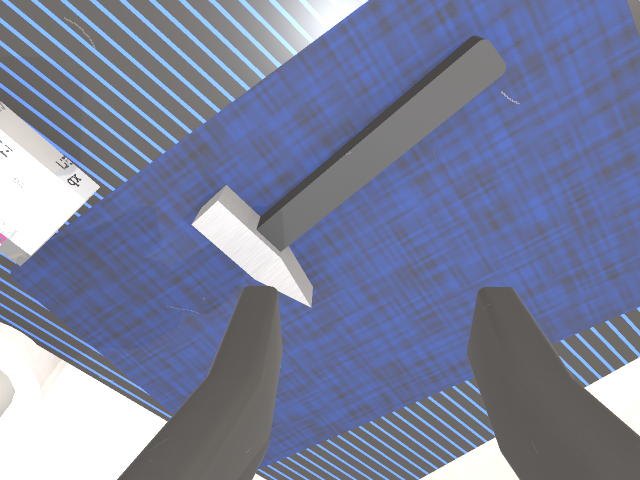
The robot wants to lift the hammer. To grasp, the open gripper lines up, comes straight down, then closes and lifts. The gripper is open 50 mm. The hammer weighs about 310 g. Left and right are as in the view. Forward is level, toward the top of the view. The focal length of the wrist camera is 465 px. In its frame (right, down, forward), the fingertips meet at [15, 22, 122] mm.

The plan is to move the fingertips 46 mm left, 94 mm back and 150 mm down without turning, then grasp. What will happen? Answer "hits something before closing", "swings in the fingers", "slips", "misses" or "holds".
holds
